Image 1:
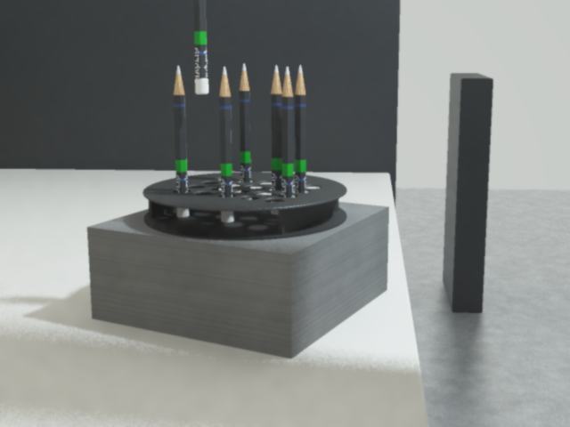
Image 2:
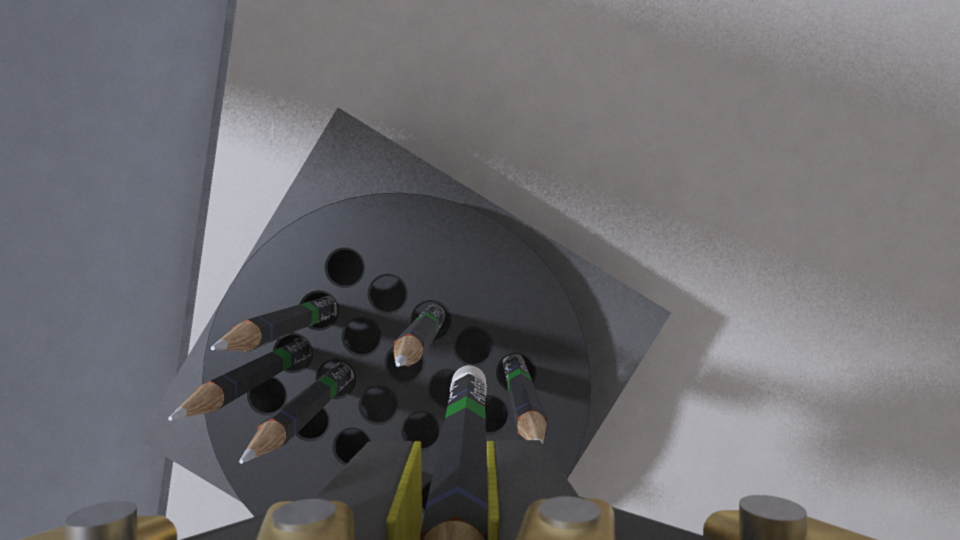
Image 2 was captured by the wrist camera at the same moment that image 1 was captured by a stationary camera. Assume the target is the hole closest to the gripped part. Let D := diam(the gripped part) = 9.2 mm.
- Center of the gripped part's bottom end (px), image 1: [201, 94]
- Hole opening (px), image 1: [204, 192]
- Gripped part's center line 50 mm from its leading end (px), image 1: [200, 22]
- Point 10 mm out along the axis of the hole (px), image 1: [203, 179]
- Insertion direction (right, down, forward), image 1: [0.00, 0.98, 0.21]
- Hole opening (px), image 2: [473, 346]
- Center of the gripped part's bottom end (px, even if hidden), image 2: [469, 381]
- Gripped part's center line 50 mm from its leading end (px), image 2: [464, 440]
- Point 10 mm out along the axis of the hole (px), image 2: [473, 350]
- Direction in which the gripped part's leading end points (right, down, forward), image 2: [0.00, -0.03, 1.00]
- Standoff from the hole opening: 72.5 mm
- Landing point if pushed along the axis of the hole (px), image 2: [472, 341]
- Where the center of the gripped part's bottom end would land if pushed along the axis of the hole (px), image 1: [204, 193]

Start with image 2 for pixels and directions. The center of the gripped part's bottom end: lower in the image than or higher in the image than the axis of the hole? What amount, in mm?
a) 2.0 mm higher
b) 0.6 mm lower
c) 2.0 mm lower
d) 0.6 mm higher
a

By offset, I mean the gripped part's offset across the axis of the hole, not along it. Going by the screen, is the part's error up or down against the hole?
The error is up on the screen.

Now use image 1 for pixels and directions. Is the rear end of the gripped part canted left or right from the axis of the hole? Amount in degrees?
0°

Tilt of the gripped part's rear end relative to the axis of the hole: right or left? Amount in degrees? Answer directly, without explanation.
0°

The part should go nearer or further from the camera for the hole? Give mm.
Further, 2.0 mm.

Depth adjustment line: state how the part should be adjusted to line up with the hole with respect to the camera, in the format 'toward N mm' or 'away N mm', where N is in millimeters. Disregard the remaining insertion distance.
away 2.0 mm
